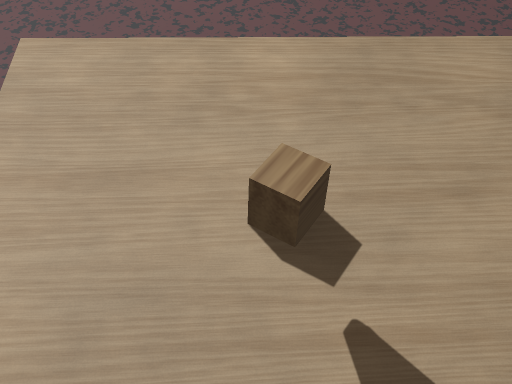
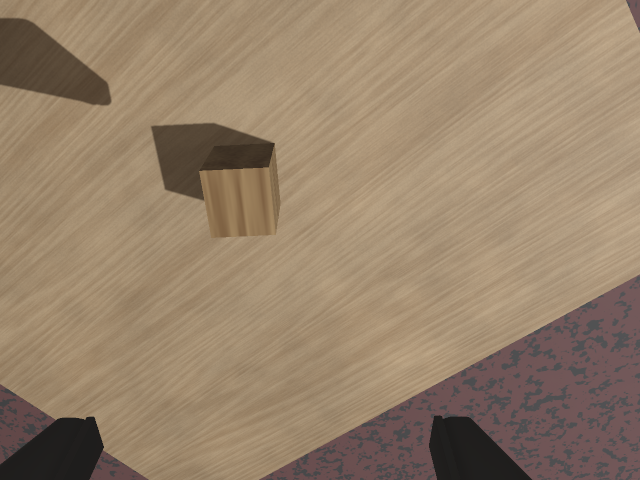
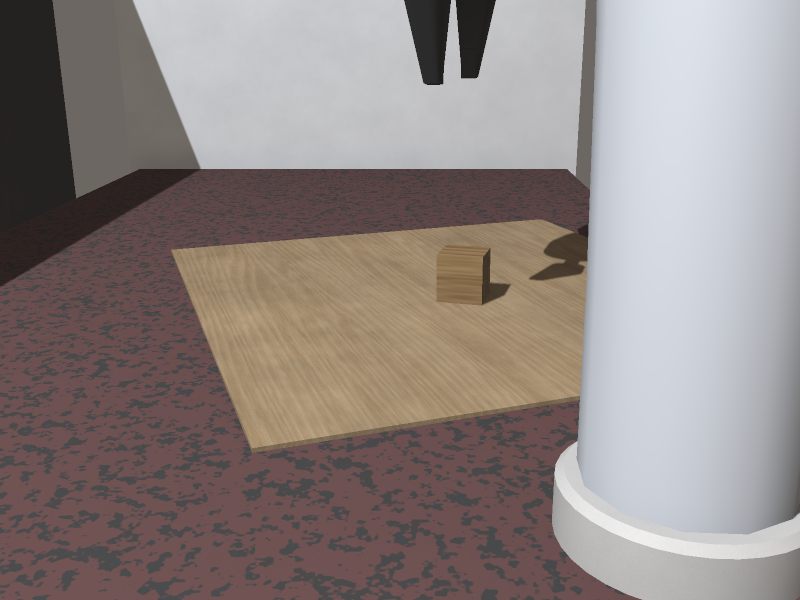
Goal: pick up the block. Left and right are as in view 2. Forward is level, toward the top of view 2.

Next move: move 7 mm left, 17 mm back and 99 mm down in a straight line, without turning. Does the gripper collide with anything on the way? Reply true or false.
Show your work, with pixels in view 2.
Path of the gripper's tip: [266, 430] to [273, 259]
Height above the table: 141 mm to 42 mm
Nothing is in the way.
Answer: false
